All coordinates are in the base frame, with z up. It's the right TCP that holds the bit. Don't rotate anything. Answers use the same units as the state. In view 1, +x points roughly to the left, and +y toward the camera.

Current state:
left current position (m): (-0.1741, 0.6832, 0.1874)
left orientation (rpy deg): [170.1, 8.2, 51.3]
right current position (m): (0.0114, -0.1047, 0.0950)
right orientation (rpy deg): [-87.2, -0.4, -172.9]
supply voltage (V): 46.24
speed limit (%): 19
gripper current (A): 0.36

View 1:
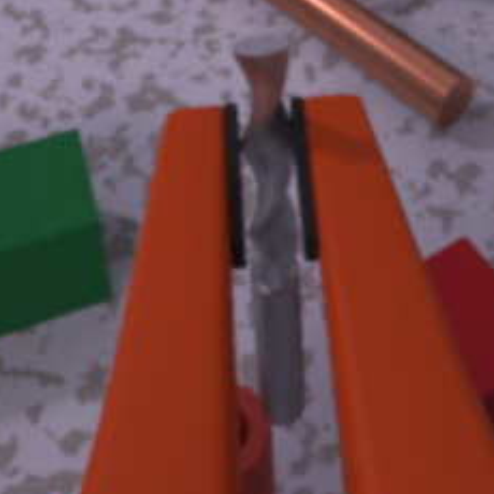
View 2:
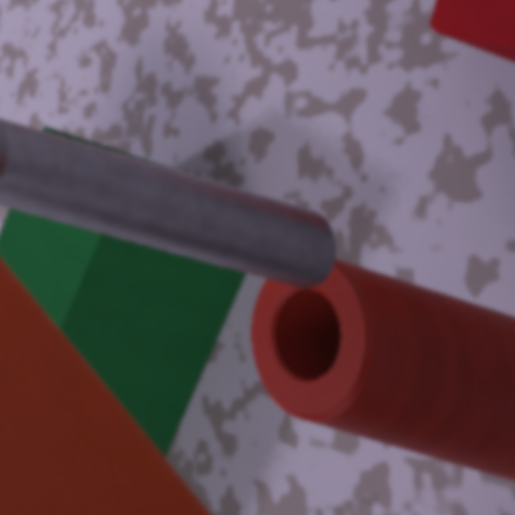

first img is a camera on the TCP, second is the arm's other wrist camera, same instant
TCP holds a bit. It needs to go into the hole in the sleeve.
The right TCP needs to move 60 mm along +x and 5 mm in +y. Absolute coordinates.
(0.0714, -0.0997, 0.0950)
